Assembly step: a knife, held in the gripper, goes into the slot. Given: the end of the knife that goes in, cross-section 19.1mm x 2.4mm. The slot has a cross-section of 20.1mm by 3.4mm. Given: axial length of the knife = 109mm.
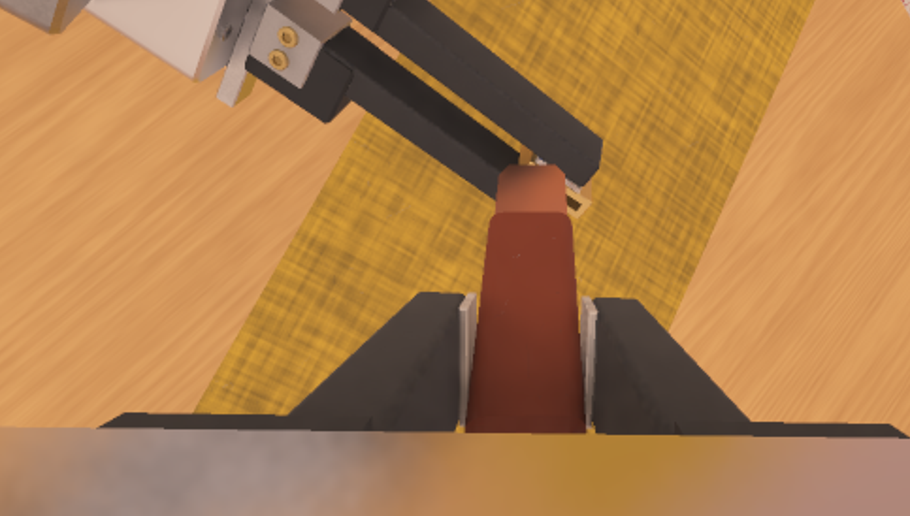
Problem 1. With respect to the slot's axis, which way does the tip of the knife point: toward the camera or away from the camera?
Away
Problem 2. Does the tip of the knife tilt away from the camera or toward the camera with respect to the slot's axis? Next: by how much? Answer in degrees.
Away, 4°
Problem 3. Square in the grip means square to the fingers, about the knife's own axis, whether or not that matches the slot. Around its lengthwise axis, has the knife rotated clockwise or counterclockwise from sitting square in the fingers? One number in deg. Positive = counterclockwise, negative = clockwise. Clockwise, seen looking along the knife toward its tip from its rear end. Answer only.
3
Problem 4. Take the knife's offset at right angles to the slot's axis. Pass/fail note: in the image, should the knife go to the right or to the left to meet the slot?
To the right
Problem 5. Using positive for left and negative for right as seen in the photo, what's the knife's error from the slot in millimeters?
+7.6 mm
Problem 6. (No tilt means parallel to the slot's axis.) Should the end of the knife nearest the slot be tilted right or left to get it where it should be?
right
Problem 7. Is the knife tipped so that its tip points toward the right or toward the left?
Its tip points toward the left.
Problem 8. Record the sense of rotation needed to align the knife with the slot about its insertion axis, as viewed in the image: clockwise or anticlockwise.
clockwise
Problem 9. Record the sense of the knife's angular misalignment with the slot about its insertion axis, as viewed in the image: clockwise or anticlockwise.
anticlockwise
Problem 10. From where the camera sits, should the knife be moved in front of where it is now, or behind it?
behind
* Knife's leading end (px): [532, 166]
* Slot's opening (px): [555, 192]
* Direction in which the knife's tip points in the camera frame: [-0.05, -0.66, 0.75]
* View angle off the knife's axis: 25°
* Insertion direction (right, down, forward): [-0.01, -0.71, 0.70]
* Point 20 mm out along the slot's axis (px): [554, 226]
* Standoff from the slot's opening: 12.9 mm
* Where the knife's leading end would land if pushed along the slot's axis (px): [534, 145]
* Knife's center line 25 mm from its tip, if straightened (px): [528, 212]
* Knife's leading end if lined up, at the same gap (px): [554, 214]
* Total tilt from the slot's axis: 4°
